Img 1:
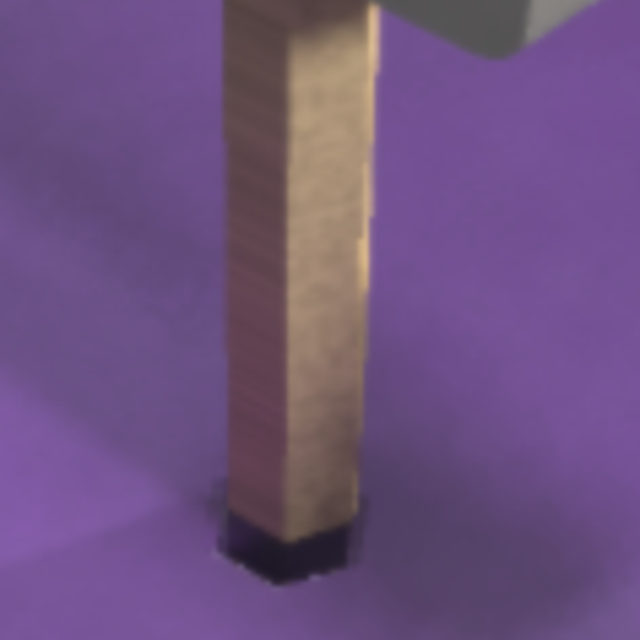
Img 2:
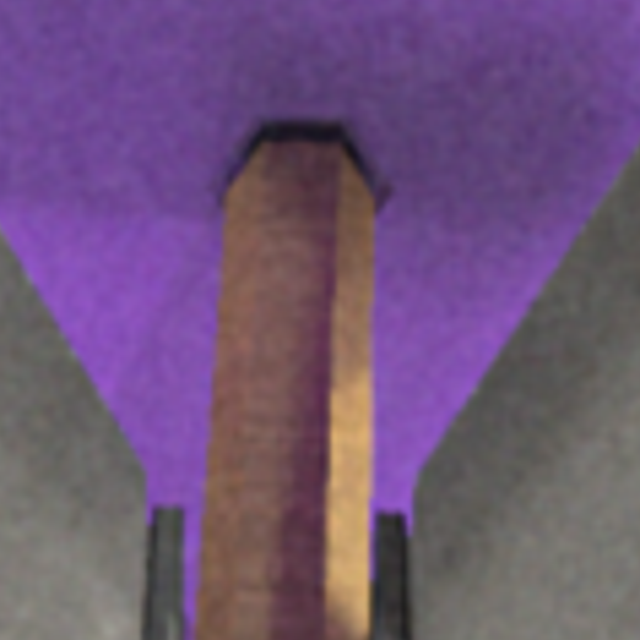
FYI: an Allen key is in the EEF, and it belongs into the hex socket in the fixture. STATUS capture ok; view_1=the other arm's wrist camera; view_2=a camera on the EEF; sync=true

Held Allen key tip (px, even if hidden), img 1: [294, 495]
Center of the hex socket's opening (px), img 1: [285, 522]
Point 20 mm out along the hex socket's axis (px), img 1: [301, 241]
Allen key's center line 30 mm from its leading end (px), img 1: [300, 54]
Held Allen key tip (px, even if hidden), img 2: [300, 192]
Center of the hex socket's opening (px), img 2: [301, 189]
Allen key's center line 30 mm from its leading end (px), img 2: [282, 593]
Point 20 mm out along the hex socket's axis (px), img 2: [295, 426]
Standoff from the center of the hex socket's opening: 1 mm
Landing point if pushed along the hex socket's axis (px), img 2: [300, 176]
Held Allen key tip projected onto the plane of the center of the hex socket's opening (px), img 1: [293, 514]

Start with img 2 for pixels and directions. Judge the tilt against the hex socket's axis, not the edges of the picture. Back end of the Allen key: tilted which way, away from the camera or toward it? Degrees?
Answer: Away from the camera, 2°

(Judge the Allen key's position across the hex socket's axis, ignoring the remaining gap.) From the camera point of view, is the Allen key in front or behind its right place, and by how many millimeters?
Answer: In front, 1 mm

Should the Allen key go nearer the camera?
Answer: No

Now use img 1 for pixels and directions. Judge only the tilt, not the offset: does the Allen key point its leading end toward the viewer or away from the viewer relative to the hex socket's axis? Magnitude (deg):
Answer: Away, 1°

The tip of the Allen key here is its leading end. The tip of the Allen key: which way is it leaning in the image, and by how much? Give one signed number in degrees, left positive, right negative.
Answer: -2°

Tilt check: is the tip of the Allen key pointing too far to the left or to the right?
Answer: right
